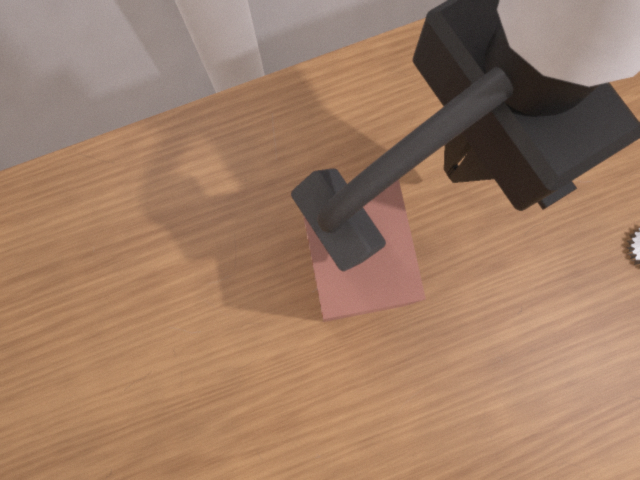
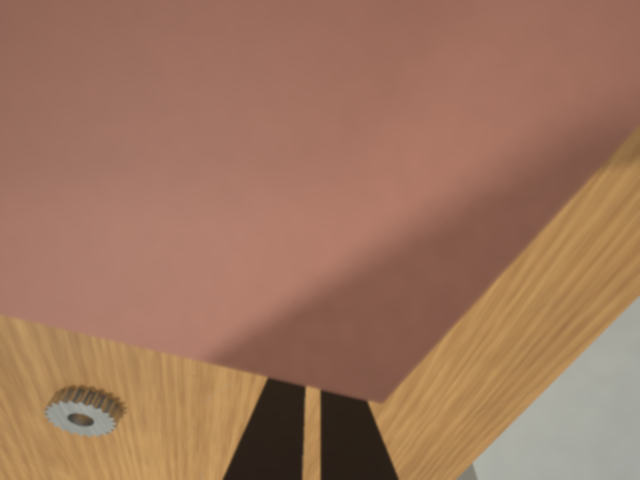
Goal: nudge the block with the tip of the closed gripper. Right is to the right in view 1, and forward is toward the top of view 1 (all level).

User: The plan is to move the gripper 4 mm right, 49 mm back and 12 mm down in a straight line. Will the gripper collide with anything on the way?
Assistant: No.
